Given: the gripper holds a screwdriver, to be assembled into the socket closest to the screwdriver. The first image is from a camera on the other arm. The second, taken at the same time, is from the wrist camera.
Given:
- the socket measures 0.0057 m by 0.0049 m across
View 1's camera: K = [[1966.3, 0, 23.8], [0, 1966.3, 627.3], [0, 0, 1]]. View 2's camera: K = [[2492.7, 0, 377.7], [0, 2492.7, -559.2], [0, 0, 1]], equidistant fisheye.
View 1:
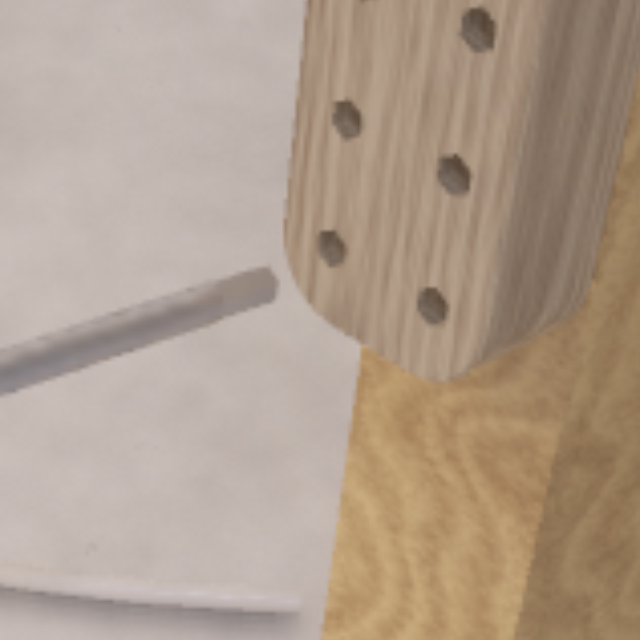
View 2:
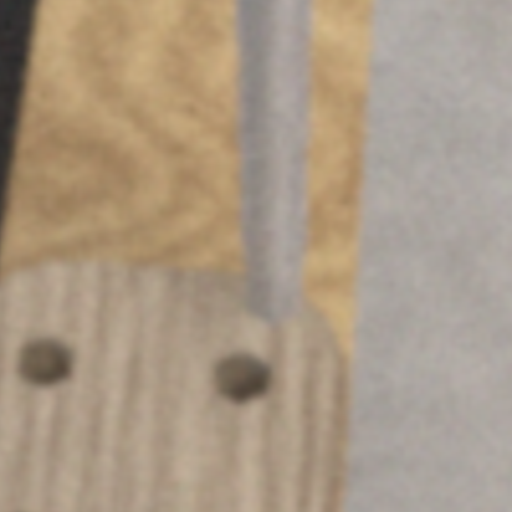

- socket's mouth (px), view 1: x=331, y=249
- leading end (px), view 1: x=267, y=283
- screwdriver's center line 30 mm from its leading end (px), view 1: x=88, y=343
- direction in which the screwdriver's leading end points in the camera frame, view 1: [0.78, -0.33, 0.53]
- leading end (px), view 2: x=274, y=301
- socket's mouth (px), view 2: x=242, y=377
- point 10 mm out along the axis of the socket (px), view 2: x=241, y=323
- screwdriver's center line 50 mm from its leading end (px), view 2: x=273, y=13
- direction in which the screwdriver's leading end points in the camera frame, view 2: [-0.03, 0.69, 0.72]
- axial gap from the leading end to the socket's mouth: 8.7 mm
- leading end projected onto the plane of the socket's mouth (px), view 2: x=273, y=348
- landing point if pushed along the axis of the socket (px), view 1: x=315, y=261
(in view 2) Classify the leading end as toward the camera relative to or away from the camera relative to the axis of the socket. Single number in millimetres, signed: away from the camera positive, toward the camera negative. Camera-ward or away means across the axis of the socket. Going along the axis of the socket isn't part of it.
+2.9
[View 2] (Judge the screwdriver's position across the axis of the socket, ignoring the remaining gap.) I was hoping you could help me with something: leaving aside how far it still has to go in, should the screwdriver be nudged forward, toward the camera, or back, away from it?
forward
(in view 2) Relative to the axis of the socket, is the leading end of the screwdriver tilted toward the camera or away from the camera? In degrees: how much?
away, 6 deg
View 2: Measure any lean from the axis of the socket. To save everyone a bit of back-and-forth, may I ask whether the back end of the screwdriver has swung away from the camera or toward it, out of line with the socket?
Toward
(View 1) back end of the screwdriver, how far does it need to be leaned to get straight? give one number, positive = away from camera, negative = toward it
+4°
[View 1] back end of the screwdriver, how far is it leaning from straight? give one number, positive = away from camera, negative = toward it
-4°
